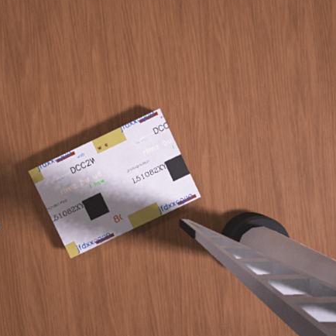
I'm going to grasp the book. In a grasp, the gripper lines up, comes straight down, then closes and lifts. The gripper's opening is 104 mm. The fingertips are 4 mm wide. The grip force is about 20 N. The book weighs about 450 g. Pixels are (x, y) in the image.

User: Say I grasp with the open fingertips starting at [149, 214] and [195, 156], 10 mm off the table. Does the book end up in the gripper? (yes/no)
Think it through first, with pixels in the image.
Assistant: Way in: a finger hits the book at [150, 216].
Answer: no
